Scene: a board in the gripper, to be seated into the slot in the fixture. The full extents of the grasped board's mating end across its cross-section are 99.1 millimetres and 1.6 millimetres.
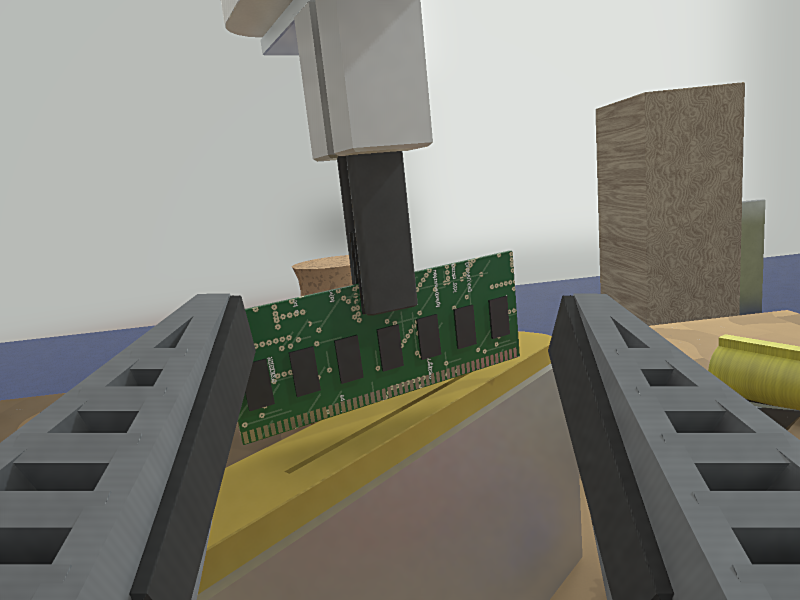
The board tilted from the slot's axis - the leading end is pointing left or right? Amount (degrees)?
Right, 1.0°

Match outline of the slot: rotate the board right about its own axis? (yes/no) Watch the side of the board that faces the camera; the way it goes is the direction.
Yes

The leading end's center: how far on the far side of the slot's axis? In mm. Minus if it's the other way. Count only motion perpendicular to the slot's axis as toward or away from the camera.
-3.7

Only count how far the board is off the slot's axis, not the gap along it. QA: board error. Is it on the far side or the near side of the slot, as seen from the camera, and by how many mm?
Near side, 3.7 mm

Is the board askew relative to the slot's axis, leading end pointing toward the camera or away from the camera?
Away

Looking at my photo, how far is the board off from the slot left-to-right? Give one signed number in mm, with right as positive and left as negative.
-3.3 mm

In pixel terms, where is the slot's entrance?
x=407, y=405

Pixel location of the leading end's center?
x=396, y=395

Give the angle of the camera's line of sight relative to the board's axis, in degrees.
66.1°

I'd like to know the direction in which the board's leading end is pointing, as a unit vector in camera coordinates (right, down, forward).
[0.12, 0.96, 0.25]

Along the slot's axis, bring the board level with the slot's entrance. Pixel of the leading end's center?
x=398, y=411

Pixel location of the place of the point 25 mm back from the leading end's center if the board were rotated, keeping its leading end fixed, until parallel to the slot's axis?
x=387, y=320

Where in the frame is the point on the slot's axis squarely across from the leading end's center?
x=405, y=390
